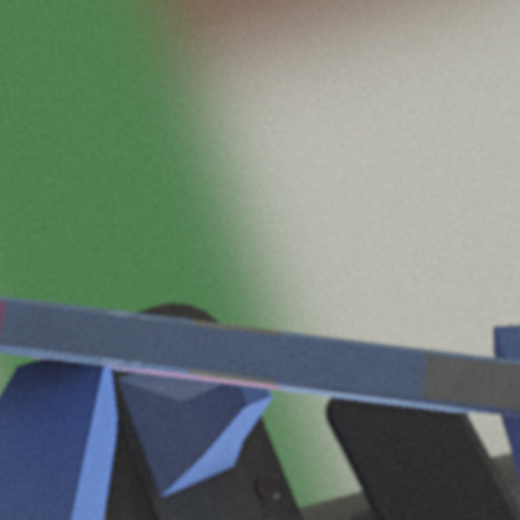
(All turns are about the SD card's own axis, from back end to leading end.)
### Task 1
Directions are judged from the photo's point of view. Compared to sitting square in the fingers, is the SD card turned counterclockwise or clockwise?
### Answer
clockwise

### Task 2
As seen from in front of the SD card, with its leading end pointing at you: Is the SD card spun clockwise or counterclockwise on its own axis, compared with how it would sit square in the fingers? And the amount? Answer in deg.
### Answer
counterclockwise, 11 degrees

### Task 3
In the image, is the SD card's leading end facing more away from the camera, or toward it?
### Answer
away
